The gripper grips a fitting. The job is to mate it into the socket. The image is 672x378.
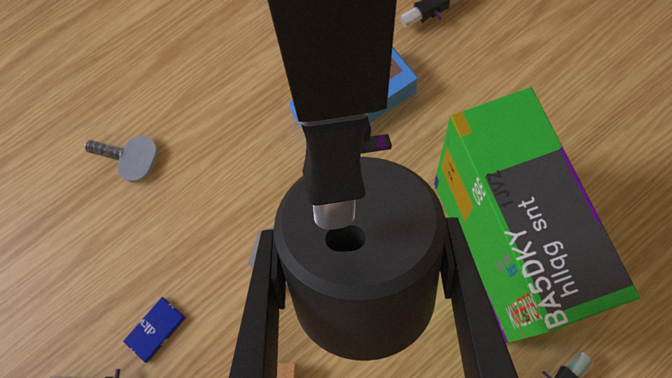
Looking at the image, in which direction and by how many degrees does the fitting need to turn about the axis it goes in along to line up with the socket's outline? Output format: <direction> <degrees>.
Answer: clockwise 10
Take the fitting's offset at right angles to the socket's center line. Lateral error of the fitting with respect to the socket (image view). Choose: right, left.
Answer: Left
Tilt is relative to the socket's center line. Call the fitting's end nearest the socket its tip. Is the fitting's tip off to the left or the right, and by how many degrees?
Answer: The left, 4°
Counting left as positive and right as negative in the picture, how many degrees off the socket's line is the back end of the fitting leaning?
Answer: -4°
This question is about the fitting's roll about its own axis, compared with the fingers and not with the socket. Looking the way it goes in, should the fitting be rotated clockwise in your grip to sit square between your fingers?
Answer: Yes
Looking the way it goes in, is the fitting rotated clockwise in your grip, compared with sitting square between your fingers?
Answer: No
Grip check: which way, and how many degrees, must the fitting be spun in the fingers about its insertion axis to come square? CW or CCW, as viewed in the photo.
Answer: CW 3°
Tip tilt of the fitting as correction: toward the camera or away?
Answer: As correction, the tip should be tilted 2° away from the camera.
